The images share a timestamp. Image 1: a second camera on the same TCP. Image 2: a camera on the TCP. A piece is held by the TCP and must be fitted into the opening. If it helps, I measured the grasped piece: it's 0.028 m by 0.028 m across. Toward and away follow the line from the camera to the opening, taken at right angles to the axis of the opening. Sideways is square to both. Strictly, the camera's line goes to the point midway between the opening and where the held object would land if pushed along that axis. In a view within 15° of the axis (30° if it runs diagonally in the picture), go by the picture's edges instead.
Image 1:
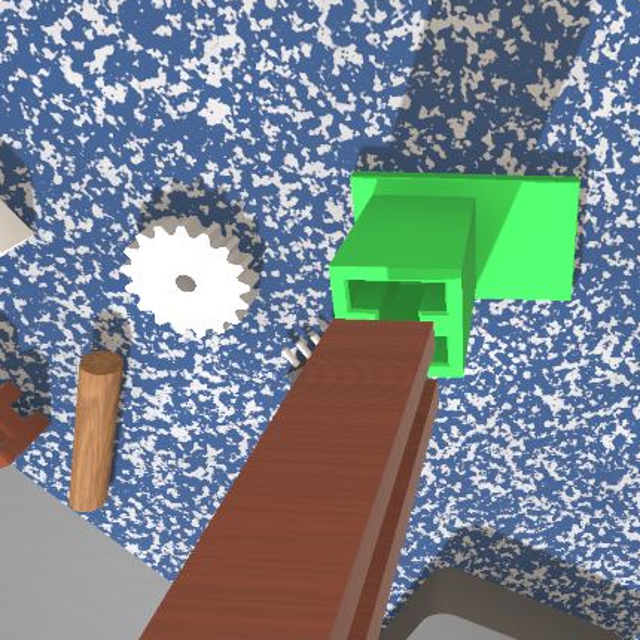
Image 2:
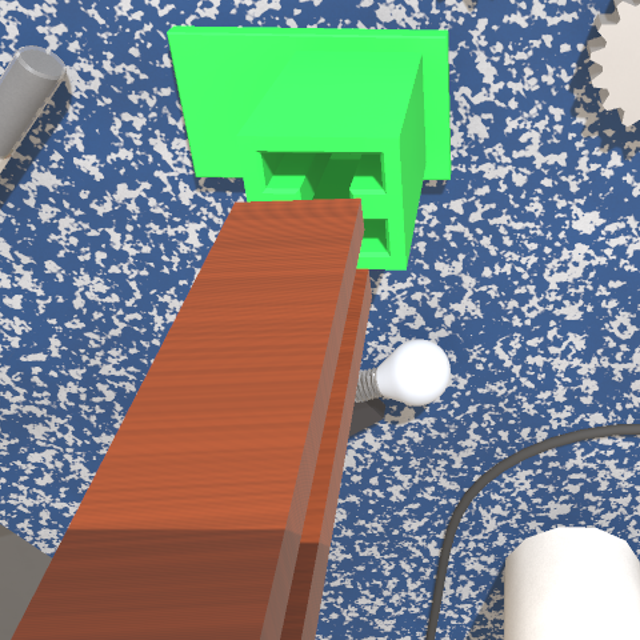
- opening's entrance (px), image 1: (399, 324)
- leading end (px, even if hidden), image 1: (388, 359)
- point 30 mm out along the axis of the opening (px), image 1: (379, 382)
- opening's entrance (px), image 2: (325, 206)
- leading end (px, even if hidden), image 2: (307, 248)
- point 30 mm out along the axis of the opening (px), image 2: (298, 276)
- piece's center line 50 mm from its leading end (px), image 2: (256, 408)
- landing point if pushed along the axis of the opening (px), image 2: (323, 206)
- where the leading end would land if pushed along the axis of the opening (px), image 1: (400, 324)
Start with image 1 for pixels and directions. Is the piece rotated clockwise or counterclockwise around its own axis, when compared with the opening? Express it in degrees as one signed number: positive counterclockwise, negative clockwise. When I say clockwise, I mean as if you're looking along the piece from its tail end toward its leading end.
1.2
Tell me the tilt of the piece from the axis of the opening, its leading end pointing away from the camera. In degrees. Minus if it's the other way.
-1.0
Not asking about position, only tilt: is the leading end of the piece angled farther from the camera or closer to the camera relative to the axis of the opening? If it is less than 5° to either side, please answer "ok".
ok
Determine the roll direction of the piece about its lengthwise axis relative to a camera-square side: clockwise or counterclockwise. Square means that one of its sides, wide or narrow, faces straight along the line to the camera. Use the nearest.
counterclockwise
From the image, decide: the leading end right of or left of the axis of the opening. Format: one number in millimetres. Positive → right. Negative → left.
0.4
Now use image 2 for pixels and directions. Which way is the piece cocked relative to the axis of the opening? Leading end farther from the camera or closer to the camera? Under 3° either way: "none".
none
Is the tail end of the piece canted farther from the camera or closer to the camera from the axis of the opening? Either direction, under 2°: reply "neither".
neither
